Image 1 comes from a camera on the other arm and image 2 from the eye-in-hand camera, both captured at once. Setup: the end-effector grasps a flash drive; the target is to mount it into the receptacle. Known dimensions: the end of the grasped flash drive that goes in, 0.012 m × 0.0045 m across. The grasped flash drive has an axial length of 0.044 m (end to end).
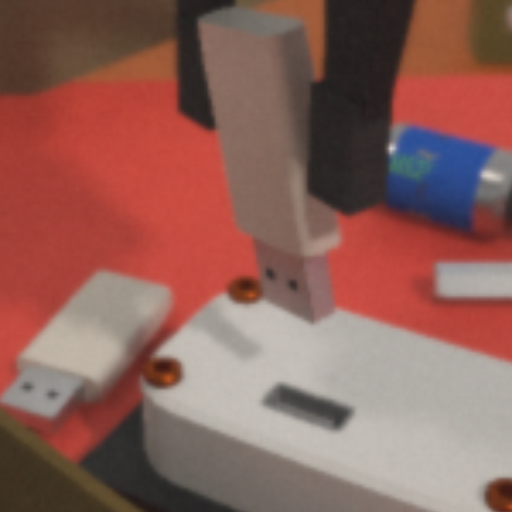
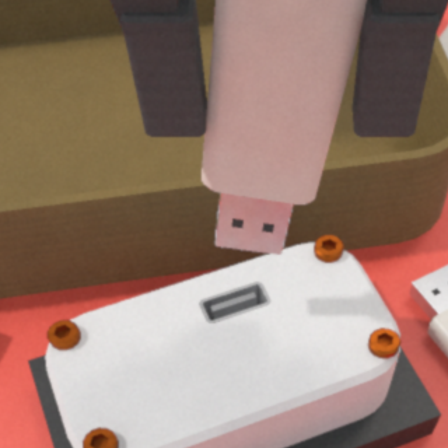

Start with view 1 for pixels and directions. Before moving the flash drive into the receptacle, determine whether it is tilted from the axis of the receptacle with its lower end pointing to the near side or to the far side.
near side

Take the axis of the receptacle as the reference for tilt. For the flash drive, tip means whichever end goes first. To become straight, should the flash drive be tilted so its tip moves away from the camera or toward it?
It should be tilted so its tip moves away from the camera.

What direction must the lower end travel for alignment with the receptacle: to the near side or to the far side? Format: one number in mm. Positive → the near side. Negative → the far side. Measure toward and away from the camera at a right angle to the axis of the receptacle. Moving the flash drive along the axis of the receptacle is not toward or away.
+3.0

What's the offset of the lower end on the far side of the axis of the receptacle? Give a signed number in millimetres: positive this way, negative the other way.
+3.0

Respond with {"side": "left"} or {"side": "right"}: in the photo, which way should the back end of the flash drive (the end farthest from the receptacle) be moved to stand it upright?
{"side": "right"}

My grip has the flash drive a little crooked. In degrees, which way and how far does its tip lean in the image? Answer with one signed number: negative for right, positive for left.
-10°

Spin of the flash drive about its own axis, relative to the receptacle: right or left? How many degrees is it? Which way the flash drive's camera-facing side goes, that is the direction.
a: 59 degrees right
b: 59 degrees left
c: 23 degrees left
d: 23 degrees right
c
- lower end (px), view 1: (299, 306)
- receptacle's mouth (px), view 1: (308, 406)
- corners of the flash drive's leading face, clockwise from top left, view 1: (262, 300), (285, 288), (337, 312), (313, 326)
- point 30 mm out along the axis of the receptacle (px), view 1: (315, 244)
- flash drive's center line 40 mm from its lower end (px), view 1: (254, 51)
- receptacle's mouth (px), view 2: (235, 302)
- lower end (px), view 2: (248, 242)
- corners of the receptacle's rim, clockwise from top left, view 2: (201, 302), (258, 283), (268, 302), (210, 321)
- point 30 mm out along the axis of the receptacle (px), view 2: (222, 180)
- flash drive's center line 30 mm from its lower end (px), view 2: (278, 72)
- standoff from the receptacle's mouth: 17.0 mm
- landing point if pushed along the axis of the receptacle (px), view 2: (252, 304)
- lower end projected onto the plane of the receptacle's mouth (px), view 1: (295, 393)

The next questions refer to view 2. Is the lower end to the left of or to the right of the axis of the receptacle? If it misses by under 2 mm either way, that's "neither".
right

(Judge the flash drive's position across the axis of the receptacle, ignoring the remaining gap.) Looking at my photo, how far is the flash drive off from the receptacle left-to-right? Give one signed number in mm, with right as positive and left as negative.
+3.5 mm
